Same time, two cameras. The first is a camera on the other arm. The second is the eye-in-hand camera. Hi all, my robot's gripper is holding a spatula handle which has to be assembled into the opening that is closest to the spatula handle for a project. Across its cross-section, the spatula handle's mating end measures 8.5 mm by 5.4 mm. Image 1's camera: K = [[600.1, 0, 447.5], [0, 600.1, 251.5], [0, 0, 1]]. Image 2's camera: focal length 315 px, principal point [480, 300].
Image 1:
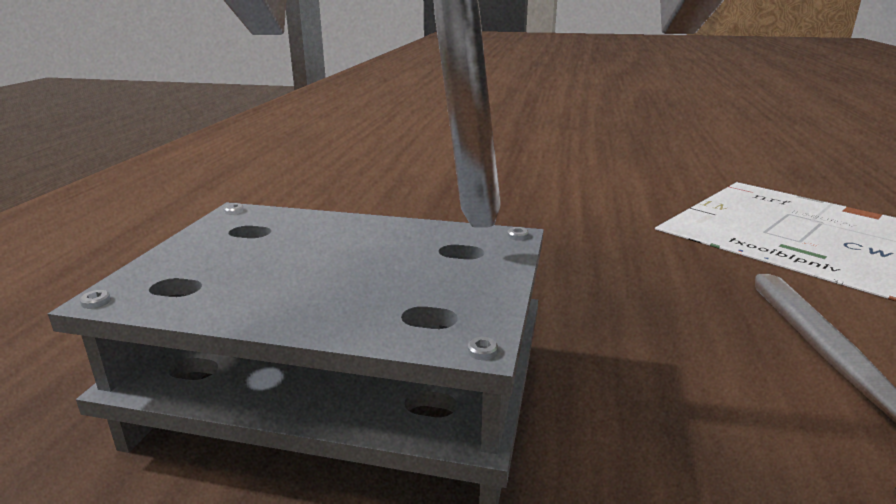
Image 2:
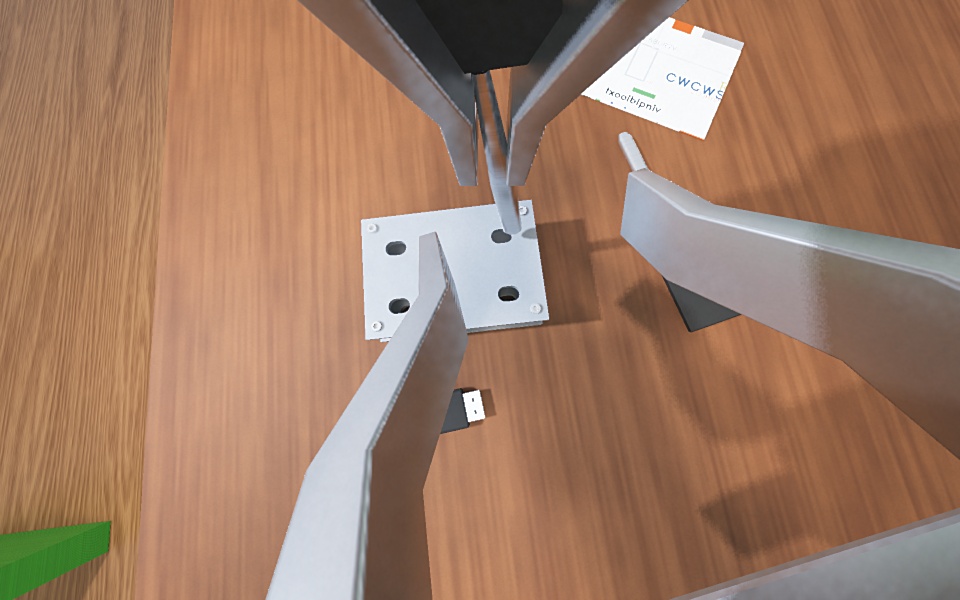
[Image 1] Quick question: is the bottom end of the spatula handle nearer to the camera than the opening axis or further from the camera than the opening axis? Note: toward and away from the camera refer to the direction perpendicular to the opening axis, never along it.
Nearer
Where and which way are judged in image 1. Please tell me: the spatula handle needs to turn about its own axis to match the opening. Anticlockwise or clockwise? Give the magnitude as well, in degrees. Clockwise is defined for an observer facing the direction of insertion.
Anticlockwise, 7°
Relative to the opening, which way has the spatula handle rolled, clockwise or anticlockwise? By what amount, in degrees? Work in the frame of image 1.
Clockwise, 7°
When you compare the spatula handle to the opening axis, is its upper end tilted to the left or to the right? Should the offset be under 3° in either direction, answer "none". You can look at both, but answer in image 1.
Left
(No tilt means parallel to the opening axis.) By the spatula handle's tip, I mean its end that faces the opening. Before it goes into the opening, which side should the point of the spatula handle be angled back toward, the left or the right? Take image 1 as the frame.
It should be angled back toward the left.
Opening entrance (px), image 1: [461, 251]
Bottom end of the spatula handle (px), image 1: [482, 224]
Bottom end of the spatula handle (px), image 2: [513, 231]
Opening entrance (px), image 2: [501, 235]
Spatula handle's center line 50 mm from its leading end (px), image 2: [499, 167]
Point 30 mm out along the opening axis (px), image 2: [503, 206]
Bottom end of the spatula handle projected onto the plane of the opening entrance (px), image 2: [512, 237]
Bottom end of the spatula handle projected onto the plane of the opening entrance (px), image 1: [482, 256]
